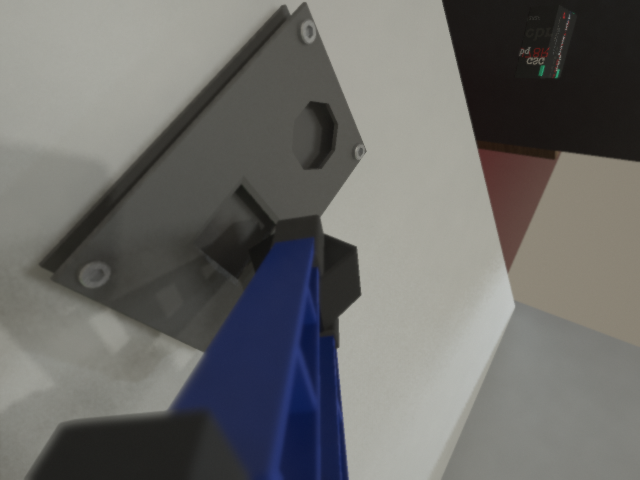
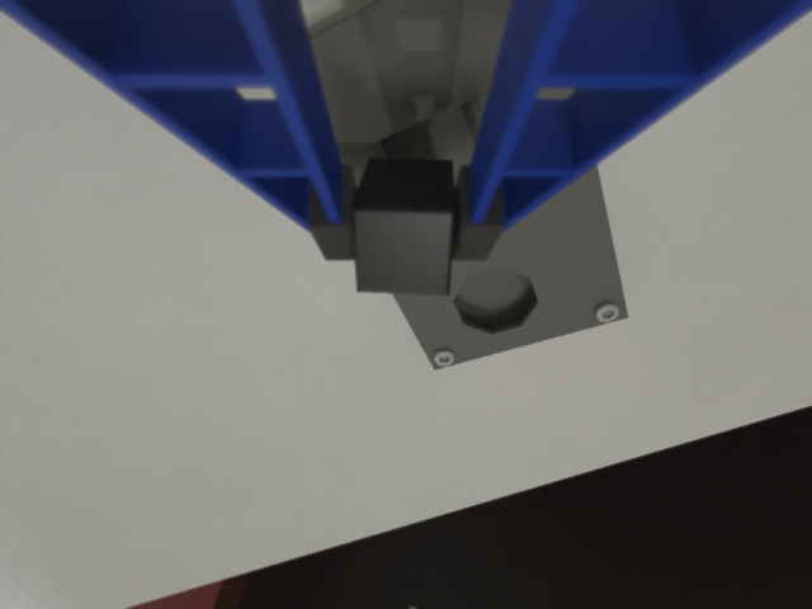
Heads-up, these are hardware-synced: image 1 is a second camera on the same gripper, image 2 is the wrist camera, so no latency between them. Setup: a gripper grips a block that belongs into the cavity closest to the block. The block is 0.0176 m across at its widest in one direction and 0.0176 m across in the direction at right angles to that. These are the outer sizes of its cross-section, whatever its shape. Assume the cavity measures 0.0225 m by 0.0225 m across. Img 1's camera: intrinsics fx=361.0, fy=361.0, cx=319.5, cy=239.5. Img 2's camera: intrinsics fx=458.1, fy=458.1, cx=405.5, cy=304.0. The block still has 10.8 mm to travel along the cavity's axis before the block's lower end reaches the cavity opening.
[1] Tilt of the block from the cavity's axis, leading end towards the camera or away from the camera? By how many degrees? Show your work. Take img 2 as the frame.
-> If it were straight, the block would be seen about 24° from end-on
It's seen about 23° from end-on
Its tail end leans 24 - 23 = 1° towards the camera, so its leading end points away from the camera
So: away, 1°
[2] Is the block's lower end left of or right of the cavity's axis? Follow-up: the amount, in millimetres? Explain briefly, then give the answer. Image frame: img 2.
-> Leading end at [410, 197], cavity at [440, 167]
Gap along the axis ≈ 10.8 mm
Pushed straight in, it lands at [412, 179]
Its miss has a component of 27.0 px left
Scale that way ≈ 4.17 px/mm
Offset = 27.0 / 4.17 = 6.5 mm
So: left, 6.5 mm
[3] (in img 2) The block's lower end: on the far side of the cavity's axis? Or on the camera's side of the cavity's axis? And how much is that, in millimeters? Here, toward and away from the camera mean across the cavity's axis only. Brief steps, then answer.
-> Img 2: leading end at [410, 197], cavity at [440, 167]
Img 1: leading end at [276, 257], cavity at [241, 234]
Let g be the gap along the axis, d the offset away from img 2's camera, and s the offset to the right in img 2
s ≈ -6.5 mm
In img 2 it looks 6.3 mm out along the axis: 0.34 g + 0.94 d + 0.08 s = 6.3
In img 1 it looks 12.5 mm out along the axis: 0.67 g + 0.49 d - 0.56 s = 12.5
Solving: g = 10.8 mm, d = 3.4 mm
So: far side, 3.4 mm
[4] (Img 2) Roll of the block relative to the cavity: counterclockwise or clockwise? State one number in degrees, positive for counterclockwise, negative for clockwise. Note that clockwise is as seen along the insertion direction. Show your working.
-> Across its leading end, its midline runs from [374, 196] to [446, 198]
Matched to the cavity, that would run from [378, 210] to [444, 184]
So it's rolled about 24° clockwise
So: -24
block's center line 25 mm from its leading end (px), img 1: [337, 289]
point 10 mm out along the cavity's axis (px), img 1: [262, 244]
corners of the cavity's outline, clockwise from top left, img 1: [243, 184], [279, 226], [239, 280], [194, 244]
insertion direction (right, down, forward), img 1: [-0.74, -0.30, 0.60]
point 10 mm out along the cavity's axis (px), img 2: [440, 183]
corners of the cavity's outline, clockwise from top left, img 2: [377, 141], [470, 100], [500, 191], [416, 223]
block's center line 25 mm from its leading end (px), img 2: [403, 252]
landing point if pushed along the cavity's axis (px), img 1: [253, 246]
